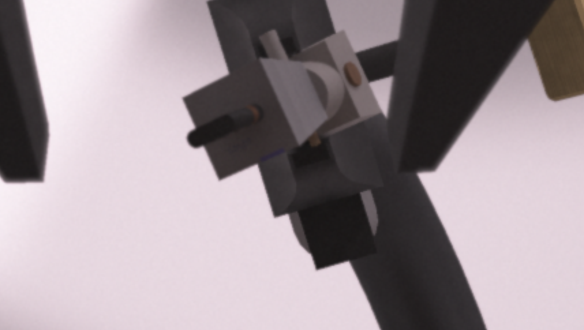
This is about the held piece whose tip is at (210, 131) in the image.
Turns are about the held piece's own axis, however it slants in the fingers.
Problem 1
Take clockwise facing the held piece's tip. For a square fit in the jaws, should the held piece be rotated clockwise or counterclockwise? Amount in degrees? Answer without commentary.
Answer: 8° clockwise
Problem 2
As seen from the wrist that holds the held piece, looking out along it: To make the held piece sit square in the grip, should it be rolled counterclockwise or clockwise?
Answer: Counterclockwise
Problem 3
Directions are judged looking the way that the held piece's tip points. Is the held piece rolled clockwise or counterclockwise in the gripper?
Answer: Clockwise
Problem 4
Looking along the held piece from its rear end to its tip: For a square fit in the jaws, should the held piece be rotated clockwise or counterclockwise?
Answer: Counterclockwise
